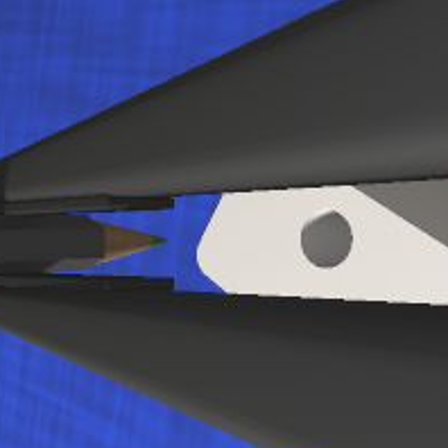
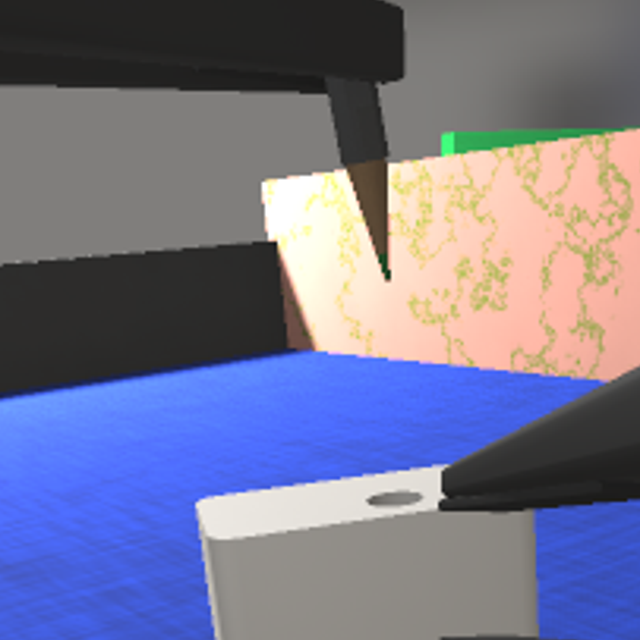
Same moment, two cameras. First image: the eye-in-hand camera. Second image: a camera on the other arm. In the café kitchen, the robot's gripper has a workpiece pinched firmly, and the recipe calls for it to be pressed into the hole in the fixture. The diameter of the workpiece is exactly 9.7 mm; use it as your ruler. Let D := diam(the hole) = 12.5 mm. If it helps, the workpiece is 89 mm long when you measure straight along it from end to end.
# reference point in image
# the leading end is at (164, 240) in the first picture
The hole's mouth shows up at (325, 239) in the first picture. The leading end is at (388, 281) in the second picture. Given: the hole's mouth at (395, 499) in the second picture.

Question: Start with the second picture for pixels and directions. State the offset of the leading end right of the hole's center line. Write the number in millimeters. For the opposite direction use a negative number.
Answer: 2.1
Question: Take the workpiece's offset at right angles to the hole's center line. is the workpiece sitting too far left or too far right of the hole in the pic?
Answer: too far right
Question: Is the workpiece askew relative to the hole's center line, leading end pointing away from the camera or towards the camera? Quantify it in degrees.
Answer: away, 6°
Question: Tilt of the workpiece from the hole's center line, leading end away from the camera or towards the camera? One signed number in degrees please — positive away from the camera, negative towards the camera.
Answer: 6
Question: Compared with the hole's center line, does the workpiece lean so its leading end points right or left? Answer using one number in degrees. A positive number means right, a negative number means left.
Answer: 6
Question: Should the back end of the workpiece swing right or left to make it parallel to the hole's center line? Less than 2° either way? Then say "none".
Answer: right
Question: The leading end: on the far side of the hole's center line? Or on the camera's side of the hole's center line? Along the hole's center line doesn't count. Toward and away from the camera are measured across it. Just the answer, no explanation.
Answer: far side
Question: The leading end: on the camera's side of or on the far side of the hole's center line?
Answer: far side
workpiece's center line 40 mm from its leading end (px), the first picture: (20, 244)
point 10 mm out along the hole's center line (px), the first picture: (296, 239)
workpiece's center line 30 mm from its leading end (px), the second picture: (358, 123)
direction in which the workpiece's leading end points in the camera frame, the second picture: [0.18, 0.89, 0.42]
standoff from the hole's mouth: 45.2 mm
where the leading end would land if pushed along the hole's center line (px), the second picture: (404, 495)
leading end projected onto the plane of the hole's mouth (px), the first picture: (312, 239)
